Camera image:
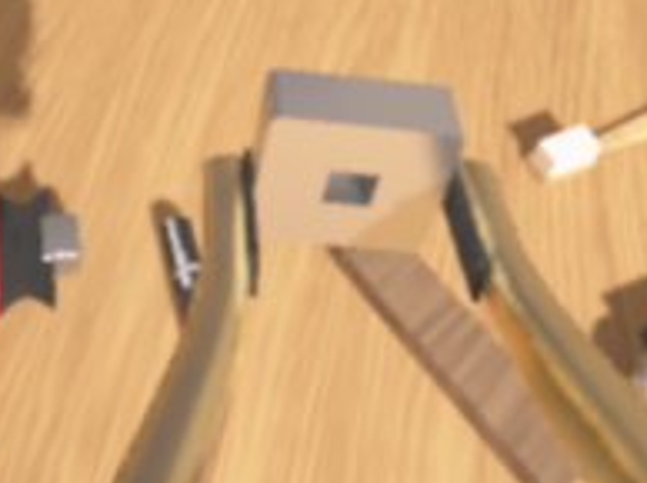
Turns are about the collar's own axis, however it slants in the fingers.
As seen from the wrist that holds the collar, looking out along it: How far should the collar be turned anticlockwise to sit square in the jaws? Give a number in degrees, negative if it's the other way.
+6
